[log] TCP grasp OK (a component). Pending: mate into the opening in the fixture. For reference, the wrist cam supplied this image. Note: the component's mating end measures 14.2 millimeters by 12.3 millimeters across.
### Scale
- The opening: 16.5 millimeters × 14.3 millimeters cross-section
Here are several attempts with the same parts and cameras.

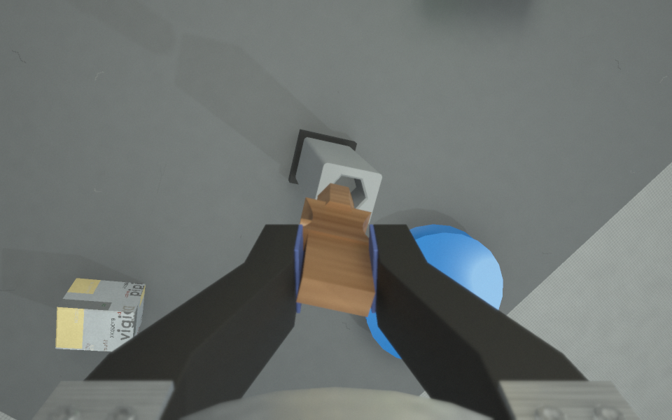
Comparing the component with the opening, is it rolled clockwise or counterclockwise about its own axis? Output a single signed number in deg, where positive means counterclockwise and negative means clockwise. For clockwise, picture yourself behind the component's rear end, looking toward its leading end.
1
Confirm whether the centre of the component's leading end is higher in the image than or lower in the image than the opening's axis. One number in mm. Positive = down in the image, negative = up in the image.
-2
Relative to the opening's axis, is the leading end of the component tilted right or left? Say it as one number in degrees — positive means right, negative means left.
11
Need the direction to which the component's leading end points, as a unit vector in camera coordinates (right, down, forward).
[0.00, -0.36, 0.93]

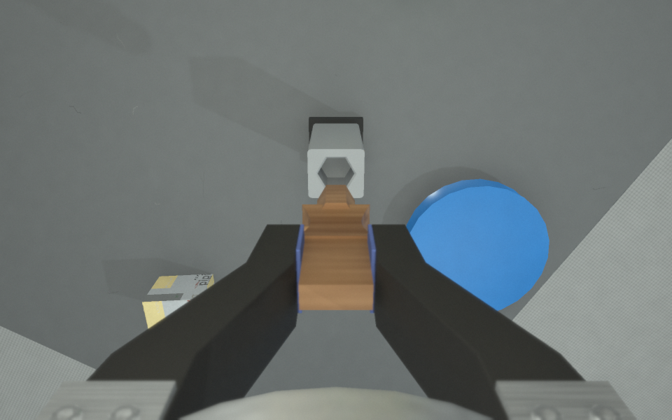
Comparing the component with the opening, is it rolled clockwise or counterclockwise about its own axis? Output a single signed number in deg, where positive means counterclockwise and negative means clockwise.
0
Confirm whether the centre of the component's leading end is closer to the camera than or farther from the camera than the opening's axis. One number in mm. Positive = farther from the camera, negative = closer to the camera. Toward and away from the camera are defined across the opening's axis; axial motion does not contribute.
0
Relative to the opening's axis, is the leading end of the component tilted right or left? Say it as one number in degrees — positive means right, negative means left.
0
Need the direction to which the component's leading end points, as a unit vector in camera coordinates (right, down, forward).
[0.00, -0.36, 0.93]

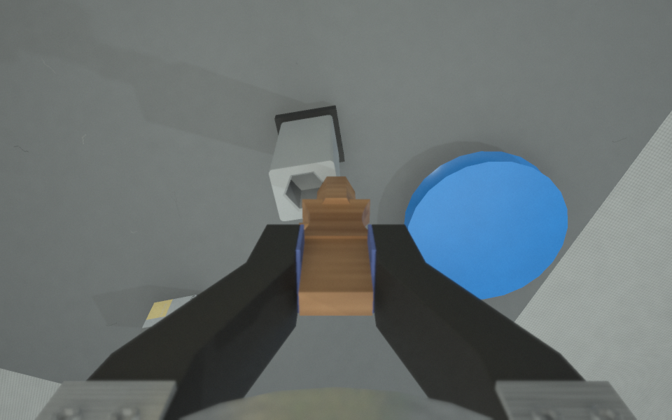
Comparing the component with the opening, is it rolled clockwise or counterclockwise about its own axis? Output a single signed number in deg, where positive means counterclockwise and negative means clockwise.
-9
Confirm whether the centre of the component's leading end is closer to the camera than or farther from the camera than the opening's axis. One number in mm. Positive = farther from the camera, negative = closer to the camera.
-2
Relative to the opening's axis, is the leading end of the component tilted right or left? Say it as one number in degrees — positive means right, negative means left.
1
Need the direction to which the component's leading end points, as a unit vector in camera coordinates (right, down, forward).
[0.00, -0.43, 0.90]

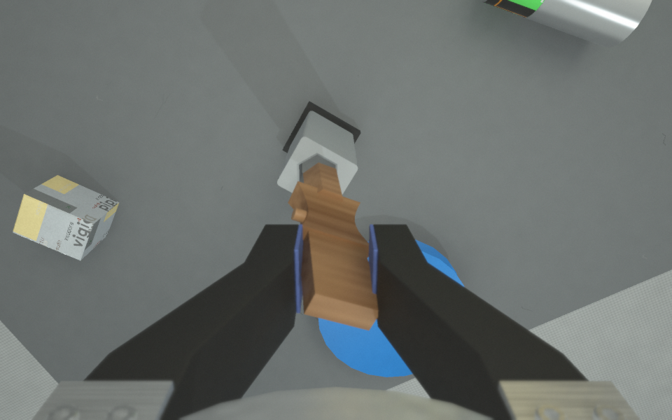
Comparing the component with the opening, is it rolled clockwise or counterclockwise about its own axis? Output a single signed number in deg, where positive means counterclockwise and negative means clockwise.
6
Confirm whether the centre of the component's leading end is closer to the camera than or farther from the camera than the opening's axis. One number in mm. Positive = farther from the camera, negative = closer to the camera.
-2
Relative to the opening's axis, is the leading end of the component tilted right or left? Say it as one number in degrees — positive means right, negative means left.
-7
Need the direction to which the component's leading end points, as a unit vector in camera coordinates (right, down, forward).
[-0.11, -0.53, 0.84]
